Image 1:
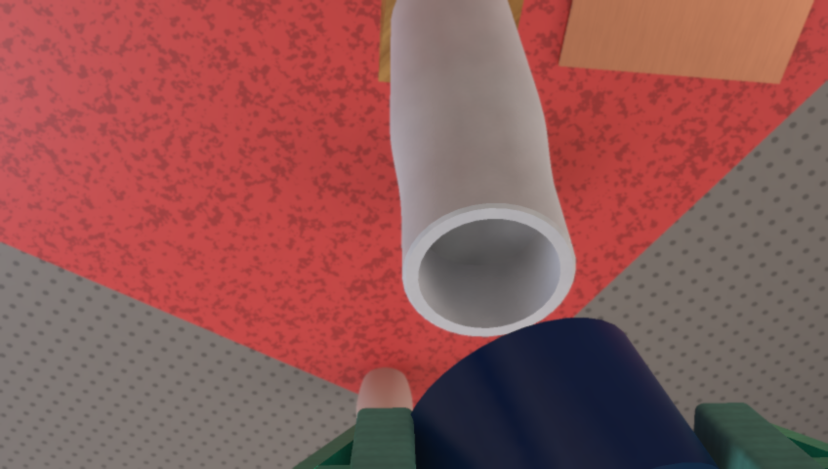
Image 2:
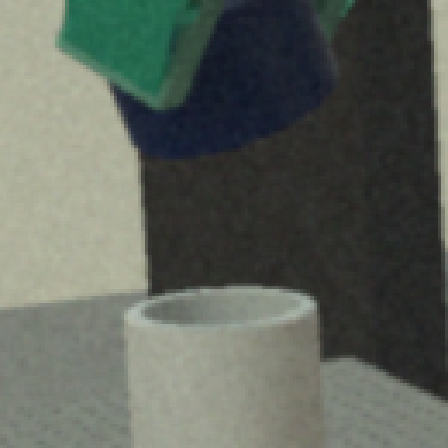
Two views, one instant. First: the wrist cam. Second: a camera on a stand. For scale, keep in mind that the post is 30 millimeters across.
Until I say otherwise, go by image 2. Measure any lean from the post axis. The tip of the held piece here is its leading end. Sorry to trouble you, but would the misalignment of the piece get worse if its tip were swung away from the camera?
Yes
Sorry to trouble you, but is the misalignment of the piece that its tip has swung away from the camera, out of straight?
Yes
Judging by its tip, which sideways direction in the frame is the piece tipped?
Right
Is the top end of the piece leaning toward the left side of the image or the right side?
Left side
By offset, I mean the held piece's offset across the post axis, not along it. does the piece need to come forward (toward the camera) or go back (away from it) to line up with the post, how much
back, 3.1 mm
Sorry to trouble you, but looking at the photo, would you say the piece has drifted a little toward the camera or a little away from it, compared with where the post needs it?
toward
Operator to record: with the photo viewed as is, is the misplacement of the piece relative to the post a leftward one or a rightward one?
Rightward
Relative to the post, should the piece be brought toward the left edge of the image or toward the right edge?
It should be brought toward the left edge.
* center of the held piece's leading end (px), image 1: (519, 401)
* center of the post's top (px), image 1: (489, 276)
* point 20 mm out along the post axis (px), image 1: (502, 361)
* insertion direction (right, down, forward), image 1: [-0.02, -0.60, 0.80]
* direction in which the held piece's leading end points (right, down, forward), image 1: [-0.34, -0.66, 0.67]
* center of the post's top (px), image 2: (220, 308)
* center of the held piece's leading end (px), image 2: (235, 106)
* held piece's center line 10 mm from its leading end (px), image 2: (213, 49)
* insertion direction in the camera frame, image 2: [0.01, 0.97, 0.26]
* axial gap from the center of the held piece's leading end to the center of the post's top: 32.3 mm
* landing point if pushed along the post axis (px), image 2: (248, 310)
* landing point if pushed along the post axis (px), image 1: (494, 252)
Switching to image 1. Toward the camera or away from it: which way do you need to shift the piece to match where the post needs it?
Away
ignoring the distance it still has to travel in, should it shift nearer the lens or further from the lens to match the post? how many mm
further from the lens, 5.1 mm
